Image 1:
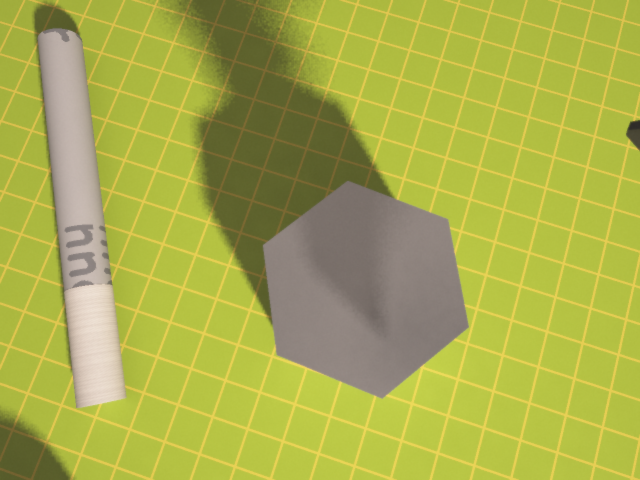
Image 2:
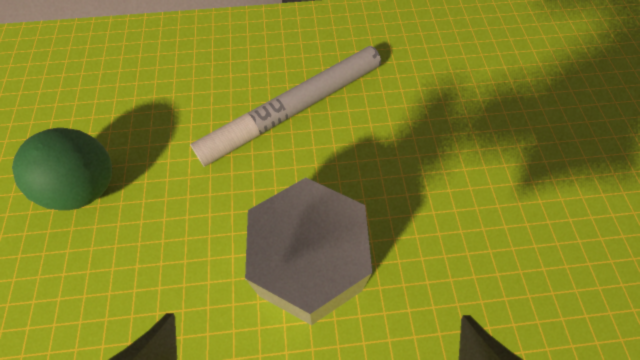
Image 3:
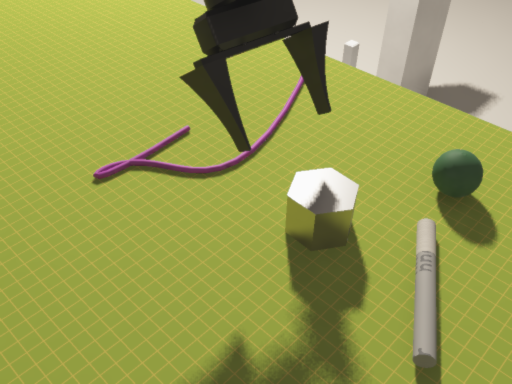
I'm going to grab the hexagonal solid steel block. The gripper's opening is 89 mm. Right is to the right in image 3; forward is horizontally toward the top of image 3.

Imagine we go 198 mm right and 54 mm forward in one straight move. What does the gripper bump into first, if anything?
Nothing
